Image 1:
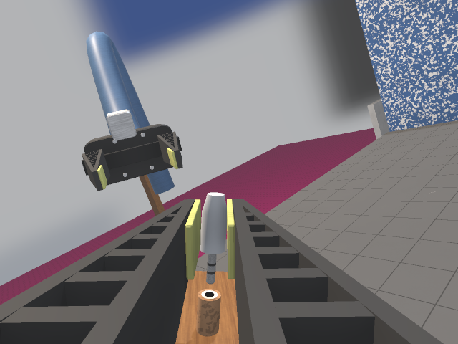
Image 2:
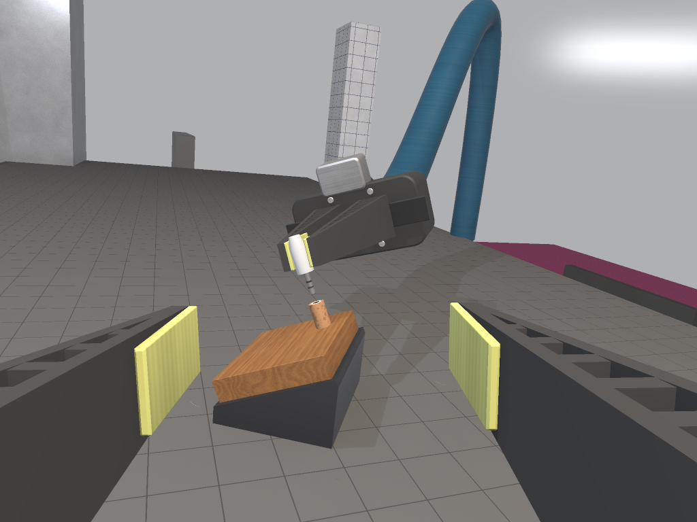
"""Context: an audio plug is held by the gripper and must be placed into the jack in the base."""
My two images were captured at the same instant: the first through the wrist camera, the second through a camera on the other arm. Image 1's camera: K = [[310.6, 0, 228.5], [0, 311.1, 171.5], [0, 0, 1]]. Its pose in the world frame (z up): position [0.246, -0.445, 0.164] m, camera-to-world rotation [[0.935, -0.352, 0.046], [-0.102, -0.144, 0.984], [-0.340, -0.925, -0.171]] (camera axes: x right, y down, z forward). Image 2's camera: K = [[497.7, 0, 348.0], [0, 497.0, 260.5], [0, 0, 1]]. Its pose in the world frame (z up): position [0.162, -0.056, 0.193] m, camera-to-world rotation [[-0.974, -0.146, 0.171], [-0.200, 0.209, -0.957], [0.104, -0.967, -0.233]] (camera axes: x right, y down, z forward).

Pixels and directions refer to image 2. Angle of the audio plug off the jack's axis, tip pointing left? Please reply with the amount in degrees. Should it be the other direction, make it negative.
0
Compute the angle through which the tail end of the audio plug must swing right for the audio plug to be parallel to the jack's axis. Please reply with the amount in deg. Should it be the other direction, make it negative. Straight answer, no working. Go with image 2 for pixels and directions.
0
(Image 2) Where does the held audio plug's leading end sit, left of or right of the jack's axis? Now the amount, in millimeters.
0.0 mm
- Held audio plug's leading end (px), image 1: [210, 282]
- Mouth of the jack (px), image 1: [209, 294]
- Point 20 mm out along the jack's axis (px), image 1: [212, 247]
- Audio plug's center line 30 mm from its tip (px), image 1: [215, 209]
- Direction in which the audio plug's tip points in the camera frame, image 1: [-0.07, 0.99, 0.14]
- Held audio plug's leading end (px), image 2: [313, 294]
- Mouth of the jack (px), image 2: [316, 302]
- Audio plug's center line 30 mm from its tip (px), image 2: [297, 246]
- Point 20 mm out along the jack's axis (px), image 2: [305, 270]
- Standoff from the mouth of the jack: 5.1 mm
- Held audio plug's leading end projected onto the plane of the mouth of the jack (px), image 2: [315, 302]
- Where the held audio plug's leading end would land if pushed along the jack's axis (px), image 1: [209, 294]
